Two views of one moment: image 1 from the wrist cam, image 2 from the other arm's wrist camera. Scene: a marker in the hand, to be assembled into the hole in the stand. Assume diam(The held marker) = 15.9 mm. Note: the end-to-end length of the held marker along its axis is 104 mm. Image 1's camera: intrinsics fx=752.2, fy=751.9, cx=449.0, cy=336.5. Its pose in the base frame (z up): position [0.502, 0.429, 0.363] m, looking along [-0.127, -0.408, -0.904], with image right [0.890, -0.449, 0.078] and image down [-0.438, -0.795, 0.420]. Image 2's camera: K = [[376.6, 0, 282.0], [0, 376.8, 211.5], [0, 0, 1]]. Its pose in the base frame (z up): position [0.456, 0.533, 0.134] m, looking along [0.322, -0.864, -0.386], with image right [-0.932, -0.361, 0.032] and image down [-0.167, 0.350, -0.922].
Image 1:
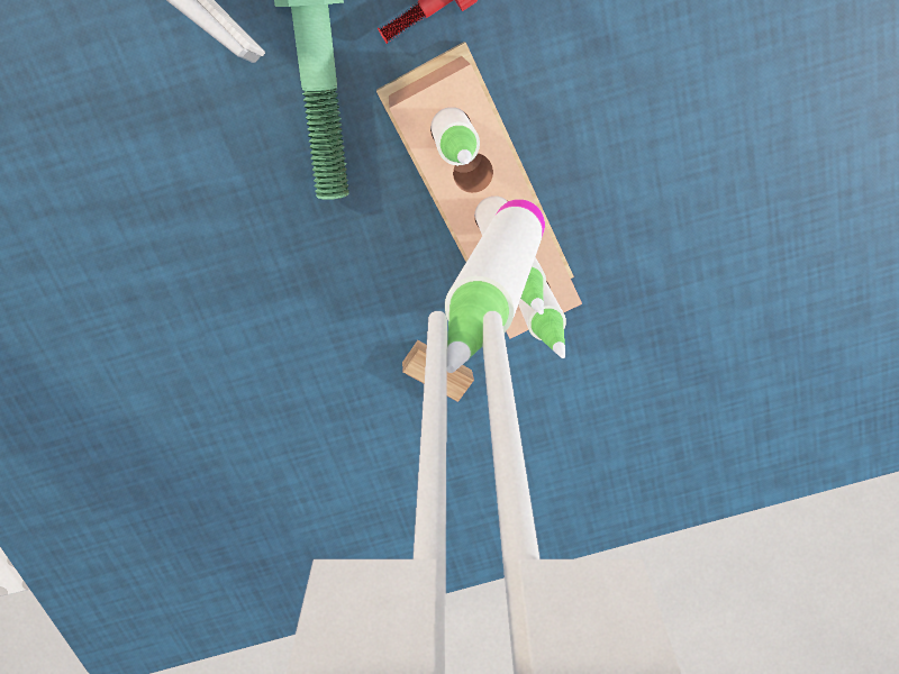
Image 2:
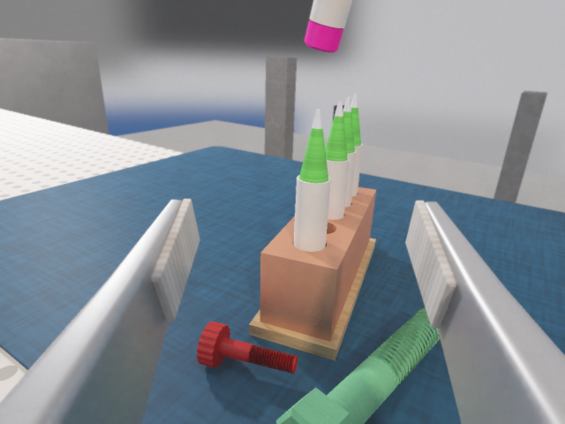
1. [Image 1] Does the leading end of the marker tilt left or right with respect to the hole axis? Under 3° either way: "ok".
right
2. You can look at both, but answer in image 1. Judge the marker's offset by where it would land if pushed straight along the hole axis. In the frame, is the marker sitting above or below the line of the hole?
Above
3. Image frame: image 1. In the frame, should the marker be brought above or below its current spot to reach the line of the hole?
Below
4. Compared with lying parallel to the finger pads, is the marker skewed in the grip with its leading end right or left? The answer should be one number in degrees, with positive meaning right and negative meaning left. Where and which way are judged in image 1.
+12
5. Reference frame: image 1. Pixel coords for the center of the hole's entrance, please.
[473, 173]
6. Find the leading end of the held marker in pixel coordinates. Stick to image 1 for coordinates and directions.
[519, 223]
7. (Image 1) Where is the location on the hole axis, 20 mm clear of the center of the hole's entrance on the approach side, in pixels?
[478, 184]
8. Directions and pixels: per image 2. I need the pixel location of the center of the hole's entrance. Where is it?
[320, 227]
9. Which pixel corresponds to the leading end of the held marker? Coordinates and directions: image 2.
[320, 47]
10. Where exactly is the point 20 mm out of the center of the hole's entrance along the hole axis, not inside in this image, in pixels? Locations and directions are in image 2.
[323, 192]
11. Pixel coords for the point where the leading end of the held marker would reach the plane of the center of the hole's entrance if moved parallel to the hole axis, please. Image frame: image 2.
[309, 226]
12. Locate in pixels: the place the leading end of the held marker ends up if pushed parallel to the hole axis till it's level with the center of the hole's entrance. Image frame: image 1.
[485, 162]
